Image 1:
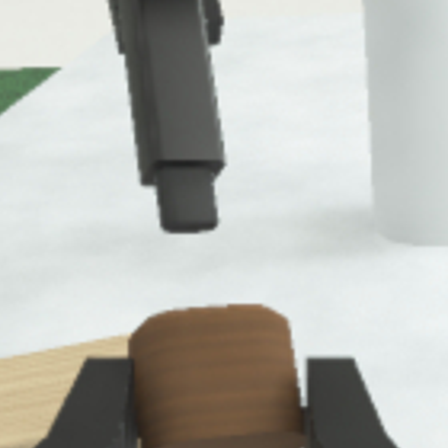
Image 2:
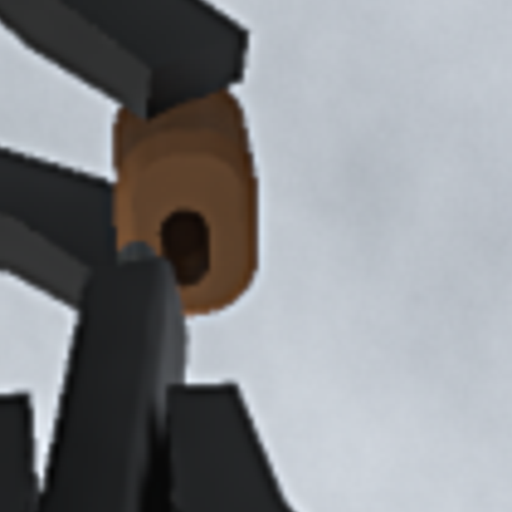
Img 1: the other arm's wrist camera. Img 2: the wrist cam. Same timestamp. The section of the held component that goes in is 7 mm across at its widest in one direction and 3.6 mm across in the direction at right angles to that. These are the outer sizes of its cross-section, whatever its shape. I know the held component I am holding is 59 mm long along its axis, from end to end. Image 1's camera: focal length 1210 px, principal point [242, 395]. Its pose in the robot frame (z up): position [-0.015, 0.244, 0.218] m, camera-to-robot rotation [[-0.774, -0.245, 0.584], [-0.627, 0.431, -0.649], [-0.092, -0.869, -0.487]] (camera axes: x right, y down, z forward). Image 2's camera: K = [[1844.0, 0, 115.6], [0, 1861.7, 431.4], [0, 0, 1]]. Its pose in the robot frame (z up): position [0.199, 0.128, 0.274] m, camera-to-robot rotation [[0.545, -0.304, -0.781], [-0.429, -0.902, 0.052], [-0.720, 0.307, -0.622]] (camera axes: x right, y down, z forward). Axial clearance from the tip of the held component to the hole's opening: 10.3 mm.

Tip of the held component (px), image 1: [190, 227]
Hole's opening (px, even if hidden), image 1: [219, 320]
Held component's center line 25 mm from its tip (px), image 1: [164, 33]
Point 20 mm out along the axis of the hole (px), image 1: [197, 170]
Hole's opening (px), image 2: [184, 248]
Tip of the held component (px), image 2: [141, 275]
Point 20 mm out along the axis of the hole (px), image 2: [195, 352]
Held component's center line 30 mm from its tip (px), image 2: [115, 454]
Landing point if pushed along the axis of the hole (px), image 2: [138, 225]
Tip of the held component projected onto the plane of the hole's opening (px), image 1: [201, 308]
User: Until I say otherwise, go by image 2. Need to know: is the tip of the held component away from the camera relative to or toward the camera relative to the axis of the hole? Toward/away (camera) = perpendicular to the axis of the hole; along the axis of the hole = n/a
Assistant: Toward
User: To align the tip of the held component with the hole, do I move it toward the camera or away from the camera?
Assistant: Away
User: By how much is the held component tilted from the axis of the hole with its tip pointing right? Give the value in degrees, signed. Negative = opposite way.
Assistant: 5
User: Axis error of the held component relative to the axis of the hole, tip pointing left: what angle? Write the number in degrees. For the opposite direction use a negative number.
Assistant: -5
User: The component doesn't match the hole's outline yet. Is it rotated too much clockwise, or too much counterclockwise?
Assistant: It's rotated too much counterclockwise.
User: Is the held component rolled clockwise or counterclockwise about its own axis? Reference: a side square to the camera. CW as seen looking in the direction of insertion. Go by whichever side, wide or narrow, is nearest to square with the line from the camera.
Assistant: Counterclockwise
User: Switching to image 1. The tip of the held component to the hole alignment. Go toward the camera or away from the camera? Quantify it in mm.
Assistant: Away, 4.6 mm
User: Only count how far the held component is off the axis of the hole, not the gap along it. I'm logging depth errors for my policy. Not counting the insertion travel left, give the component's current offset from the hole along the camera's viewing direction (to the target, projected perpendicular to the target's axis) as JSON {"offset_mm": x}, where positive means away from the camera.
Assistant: {"offset_mm": -4.6}
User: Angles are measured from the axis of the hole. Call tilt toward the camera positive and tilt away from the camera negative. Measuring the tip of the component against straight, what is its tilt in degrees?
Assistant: -5°
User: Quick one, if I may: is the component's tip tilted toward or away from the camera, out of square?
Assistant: Away
